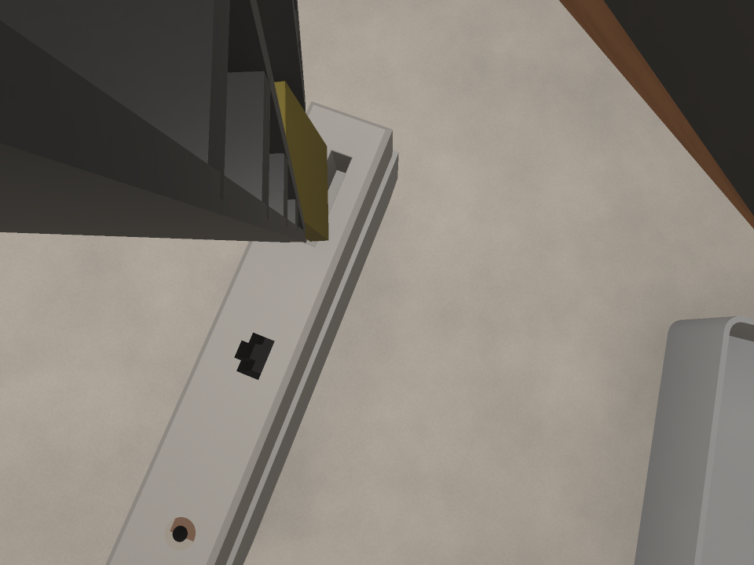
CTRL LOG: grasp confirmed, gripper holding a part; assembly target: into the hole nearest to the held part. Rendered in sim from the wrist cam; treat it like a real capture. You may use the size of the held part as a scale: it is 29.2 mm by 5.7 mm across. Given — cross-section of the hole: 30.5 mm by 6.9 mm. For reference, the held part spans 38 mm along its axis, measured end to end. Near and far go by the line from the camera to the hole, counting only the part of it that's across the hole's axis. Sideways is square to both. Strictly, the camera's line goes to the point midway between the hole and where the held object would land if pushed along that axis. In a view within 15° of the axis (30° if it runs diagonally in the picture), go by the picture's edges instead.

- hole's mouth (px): (323, 197)
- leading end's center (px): (318, 193)
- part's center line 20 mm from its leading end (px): (298, 171)
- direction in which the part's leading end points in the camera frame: [0.14, 0.10, 0.99]
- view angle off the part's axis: 22°
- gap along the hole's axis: 2.3 mm
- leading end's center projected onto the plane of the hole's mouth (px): (320, 196)
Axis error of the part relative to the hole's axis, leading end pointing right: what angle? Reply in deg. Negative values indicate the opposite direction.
8
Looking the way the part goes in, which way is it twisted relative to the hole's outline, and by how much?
Counterclockwise, 23°
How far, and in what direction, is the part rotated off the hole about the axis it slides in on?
23 degrees counterclockwise
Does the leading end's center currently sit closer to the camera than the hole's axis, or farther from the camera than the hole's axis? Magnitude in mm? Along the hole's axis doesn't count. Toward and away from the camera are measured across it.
farther, 0.7 mm
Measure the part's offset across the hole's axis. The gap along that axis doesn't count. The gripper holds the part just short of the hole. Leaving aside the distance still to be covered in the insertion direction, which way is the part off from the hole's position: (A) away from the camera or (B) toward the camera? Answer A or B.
A
